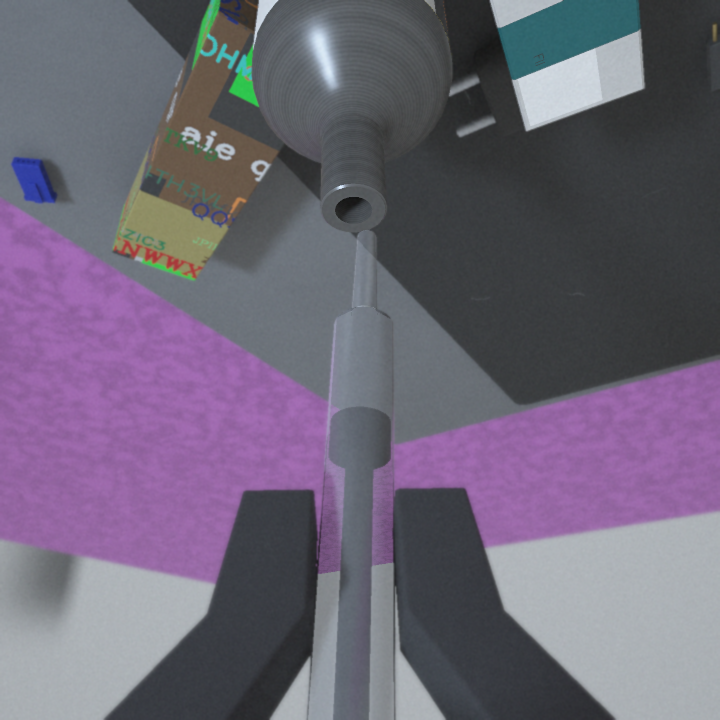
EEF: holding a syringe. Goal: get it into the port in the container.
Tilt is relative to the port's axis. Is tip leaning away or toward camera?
away
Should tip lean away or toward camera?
toward
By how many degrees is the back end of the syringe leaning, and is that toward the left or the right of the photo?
2°, toward the left.
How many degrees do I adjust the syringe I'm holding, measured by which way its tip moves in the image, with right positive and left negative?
-2°
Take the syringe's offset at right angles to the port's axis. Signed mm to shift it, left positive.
2.6 mm
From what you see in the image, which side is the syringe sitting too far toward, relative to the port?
The right
